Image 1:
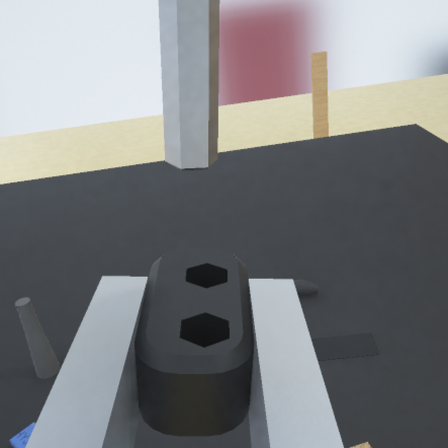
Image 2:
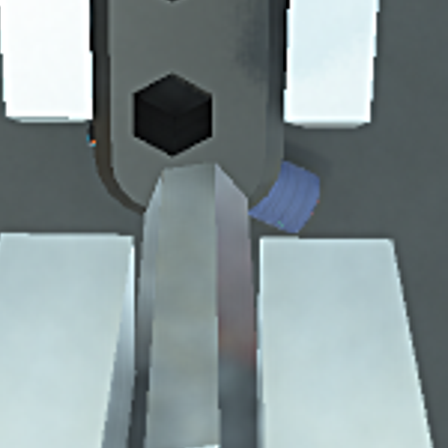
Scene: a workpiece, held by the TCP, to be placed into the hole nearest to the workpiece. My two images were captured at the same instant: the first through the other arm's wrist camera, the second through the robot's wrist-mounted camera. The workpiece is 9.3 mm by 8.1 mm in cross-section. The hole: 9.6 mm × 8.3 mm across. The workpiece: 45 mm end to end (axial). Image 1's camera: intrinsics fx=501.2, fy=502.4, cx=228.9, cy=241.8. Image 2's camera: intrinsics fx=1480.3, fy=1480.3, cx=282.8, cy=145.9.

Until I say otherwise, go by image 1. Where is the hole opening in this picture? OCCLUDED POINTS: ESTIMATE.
[206, 275]

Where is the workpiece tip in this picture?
[191, 162]

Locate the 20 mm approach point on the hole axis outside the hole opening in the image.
[208, 181]

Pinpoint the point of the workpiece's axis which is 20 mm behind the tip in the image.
[189, 41]

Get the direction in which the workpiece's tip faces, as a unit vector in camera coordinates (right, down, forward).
[-0.02, 0.88, 0.48]

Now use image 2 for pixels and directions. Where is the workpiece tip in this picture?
[196, 203]

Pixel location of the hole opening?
[172, 115]

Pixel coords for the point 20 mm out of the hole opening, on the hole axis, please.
[165, 196]

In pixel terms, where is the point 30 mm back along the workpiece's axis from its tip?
[194, 380]

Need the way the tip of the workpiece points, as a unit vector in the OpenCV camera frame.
[-0.05, -0.39, 0.92]

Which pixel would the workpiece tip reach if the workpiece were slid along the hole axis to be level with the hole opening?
[200, 105]

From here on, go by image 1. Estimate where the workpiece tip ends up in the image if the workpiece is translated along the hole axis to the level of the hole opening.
[191, 277]

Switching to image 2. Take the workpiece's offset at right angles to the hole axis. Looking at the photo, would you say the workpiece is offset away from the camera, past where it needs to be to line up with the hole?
No

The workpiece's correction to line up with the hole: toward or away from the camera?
Away

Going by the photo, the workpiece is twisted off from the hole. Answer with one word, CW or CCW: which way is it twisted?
CW

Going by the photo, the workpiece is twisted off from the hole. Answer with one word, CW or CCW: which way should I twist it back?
CCW

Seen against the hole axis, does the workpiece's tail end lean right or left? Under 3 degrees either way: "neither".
neither
